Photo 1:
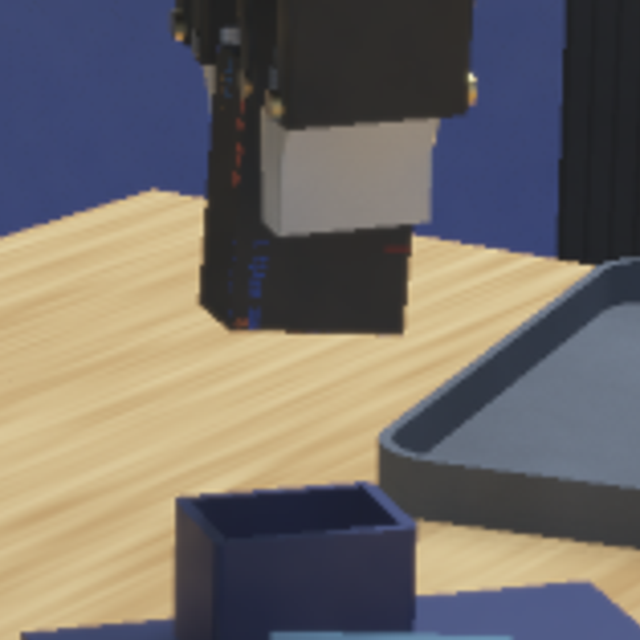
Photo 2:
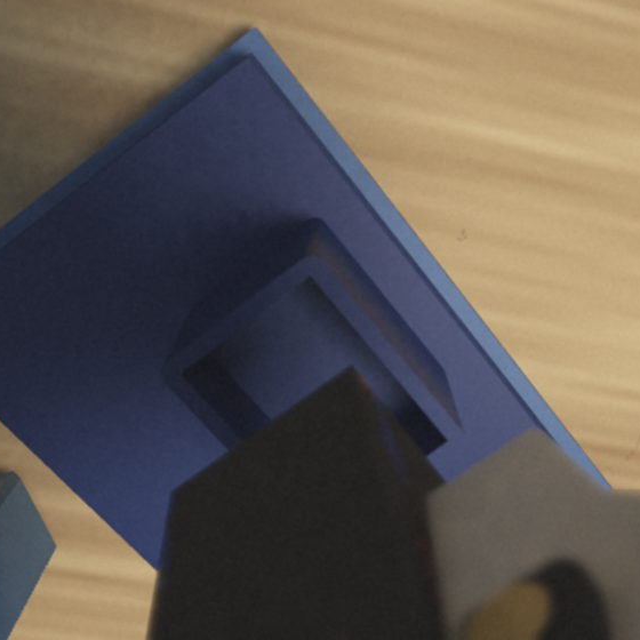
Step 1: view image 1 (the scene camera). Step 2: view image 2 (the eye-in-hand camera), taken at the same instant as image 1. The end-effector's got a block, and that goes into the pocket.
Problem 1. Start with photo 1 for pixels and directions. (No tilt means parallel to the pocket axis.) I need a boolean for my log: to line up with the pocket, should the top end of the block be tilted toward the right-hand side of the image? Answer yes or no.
no
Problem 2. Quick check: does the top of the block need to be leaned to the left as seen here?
Yes.
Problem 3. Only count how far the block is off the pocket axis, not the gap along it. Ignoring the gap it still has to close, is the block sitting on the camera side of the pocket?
No
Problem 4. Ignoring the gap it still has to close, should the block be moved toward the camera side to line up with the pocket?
Yes
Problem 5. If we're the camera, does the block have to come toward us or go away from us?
toward us
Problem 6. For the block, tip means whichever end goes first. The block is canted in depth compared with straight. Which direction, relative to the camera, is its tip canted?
Toward the camera
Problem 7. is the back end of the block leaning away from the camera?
yes
